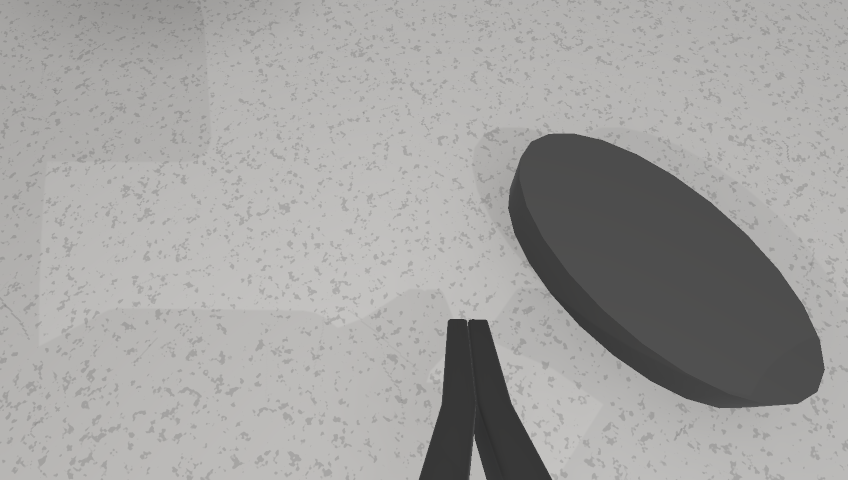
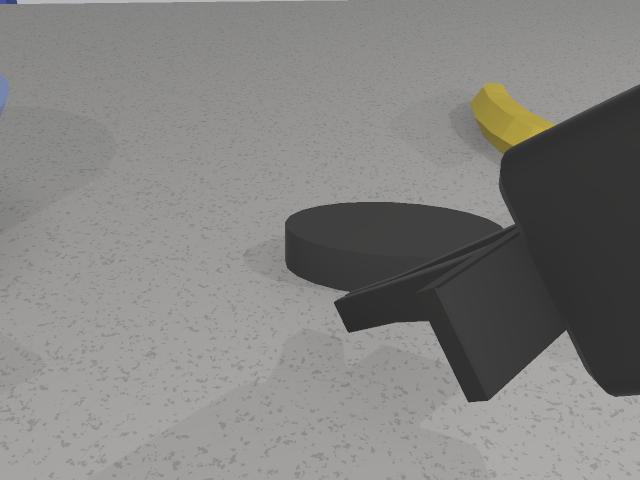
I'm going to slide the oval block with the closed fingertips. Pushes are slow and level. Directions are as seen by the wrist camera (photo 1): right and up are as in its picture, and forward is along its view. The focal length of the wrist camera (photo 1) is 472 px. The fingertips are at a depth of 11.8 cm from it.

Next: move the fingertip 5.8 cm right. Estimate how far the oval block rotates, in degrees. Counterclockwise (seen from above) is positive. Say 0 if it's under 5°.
24

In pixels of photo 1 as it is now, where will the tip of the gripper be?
(701, 339)

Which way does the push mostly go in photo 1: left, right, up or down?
right

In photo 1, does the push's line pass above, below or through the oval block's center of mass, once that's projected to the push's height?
Below it

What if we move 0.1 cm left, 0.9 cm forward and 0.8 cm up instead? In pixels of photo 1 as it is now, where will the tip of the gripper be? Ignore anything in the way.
(460, 302)

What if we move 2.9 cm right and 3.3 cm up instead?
(583, 205)

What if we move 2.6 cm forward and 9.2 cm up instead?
(459, 17)

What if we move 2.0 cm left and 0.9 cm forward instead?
(388, 331)

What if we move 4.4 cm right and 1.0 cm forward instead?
(625, 330)
